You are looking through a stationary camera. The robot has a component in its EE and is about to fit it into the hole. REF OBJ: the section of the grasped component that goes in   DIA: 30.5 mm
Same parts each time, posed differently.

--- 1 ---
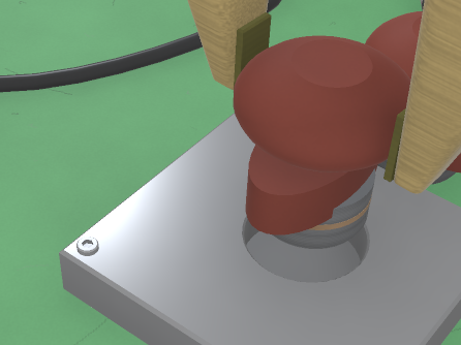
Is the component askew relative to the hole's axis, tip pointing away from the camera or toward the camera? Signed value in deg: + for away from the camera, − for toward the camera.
0
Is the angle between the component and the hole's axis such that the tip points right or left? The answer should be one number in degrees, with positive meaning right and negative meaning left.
0
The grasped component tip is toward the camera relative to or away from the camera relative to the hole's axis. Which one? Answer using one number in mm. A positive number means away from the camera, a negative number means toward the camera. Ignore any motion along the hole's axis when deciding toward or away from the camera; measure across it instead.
0.4
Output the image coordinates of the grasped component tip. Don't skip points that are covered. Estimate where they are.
[310, 209]
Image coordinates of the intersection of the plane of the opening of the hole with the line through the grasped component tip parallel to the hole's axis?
[306, 233]

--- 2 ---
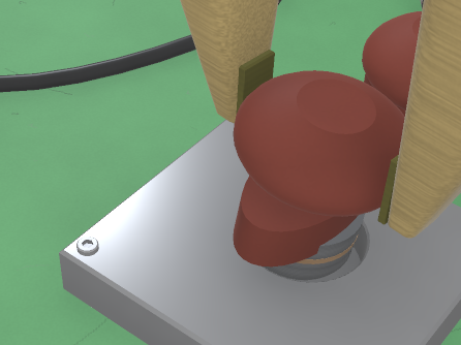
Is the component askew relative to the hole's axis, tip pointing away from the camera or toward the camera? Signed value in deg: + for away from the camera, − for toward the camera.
2
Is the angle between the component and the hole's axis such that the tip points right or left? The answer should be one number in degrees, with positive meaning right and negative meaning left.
-6
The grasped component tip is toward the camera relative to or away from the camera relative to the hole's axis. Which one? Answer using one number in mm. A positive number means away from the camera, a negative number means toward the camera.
-4.3
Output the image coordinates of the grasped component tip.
[295, 237]
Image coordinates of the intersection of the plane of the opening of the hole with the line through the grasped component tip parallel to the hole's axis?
[295, 244]

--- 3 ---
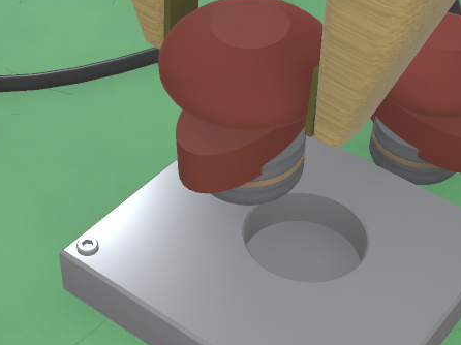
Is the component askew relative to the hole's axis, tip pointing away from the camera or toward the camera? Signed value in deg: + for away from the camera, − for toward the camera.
3
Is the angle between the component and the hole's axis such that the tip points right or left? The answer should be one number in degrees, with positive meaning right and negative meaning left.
2
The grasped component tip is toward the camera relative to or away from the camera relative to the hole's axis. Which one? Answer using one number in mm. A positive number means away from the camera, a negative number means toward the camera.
11.8
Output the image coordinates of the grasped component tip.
[248, 167]
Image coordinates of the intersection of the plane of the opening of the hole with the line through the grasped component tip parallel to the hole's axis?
[245, 198]

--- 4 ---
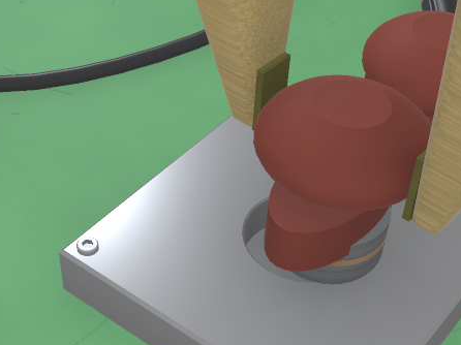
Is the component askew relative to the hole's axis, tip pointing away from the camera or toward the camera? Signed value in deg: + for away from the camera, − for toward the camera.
-1
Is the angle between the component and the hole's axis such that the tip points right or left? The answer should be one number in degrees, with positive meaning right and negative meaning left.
-1
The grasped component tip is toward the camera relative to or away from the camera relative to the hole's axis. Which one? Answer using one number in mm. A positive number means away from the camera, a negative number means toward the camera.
-3.3
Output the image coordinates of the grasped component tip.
[325, 244]
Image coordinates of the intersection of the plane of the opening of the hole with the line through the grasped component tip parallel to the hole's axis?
[325, 246]

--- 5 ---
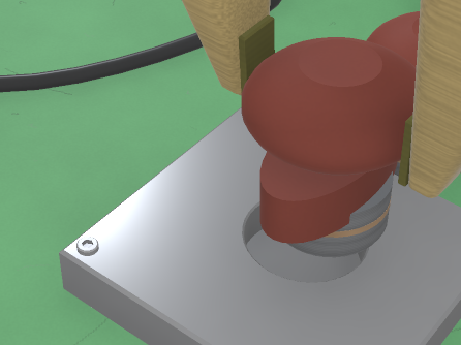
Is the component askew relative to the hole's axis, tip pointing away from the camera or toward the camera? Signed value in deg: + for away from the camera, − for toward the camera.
-1
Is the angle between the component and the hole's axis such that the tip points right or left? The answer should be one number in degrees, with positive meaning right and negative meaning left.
4
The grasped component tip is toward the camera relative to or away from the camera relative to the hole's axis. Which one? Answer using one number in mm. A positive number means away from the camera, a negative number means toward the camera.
-6.0
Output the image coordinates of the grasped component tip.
[328, 218]
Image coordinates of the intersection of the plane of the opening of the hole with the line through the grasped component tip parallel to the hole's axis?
[322, 252]
